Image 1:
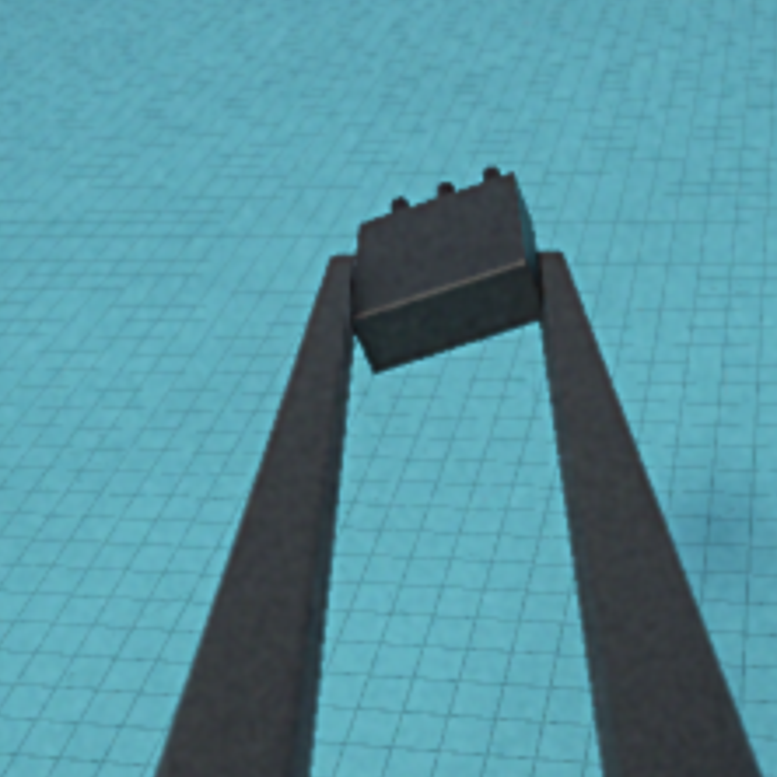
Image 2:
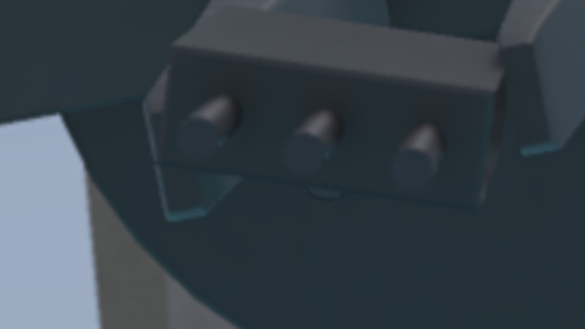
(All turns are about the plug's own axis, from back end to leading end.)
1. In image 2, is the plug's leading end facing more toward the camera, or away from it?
Toward
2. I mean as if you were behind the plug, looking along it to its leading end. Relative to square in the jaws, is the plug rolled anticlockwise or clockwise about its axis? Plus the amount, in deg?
Anticlockwise, 19 degrees
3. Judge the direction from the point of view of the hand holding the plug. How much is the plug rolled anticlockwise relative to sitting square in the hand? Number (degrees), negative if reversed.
+19
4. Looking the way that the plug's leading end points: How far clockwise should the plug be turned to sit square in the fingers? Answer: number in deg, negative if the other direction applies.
+19
